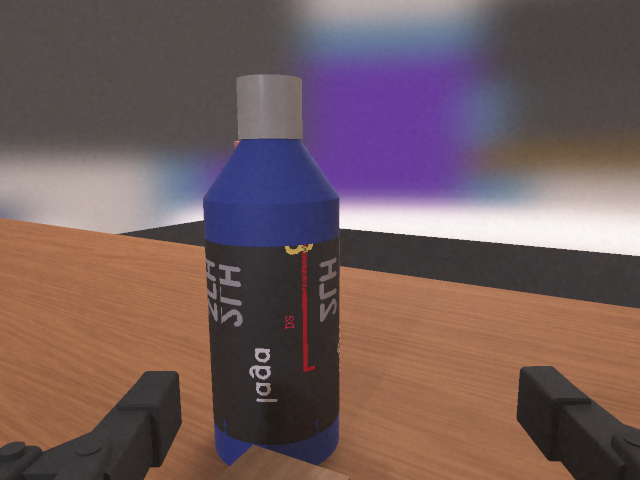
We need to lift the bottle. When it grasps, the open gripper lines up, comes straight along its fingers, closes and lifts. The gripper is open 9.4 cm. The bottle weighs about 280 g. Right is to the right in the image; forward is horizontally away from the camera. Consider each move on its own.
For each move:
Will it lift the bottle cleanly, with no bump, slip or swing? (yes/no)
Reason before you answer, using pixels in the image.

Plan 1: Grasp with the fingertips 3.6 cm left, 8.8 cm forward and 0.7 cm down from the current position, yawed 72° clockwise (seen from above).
Open fingertips: (242, 288) and (287, 354)
Their height above the table: 6.4 cm
Way in: clear.
The fingers overlap it by 2.3 cm from their tips.
Width at the pads: 5.8 cm
Once gripped, the pads press on it about 15° from head-on.
Weight: about 280 g
Center of mass: (274, 300)
The pads can hold that.
Answer: yes

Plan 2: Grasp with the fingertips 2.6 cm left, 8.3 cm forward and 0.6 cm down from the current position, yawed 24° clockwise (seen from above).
Open fingertips: (195, 304) and (380, 330)
Their height above the table: 6.4 cm
Way in: clear.
The fingers overlap it by 2.5 cm from their tips.
Width at the pads: 5.8 cm
Once gripped, the pads press on it about 15° from head-on.
Weight: about 280 g
Center of mass: (274, 300)
The pads can hold that.
Answer: yes
